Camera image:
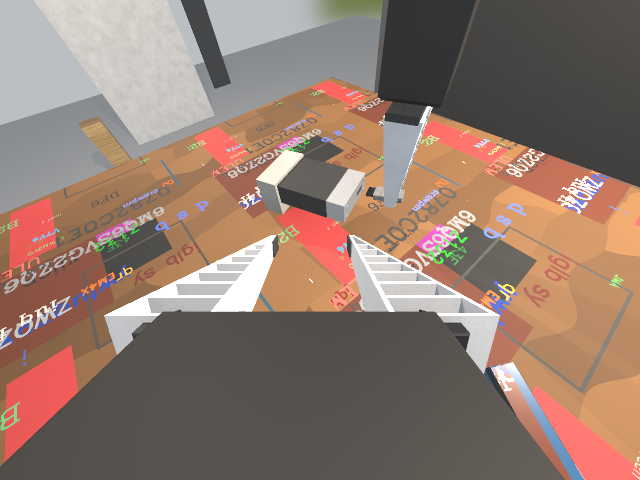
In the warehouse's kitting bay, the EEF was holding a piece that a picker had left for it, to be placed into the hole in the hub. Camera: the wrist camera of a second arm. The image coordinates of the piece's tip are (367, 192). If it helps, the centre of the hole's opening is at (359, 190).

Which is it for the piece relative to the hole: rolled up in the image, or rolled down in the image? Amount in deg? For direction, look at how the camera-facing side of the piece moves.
Hard to tell from this view: somewhere between 34° up and 5° down. A closer look or another angle would help.

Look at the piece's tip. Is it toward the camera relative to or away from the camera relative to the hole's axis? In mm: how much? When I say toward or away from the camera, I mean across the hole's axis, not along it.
Can't tell exactly from this view: somewhere between 17 mm toward and 4 mm away. A closer look or another angle would help.

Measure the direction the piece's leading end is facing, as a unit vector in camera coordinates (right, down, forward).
[-0.90, -0.20, 0.40]

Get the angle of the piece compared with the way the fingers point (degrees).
82°

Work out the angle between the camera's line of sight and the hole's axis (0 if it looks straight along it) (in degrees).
76°

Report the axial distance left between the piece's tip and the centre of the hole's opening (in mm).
10 mm

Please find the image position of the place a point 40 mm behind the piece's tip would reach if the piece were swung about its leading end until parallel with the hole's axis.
(400, 201)

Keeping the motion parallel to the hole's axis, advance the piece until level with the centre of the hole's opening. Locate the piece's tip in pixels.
(359, 189)
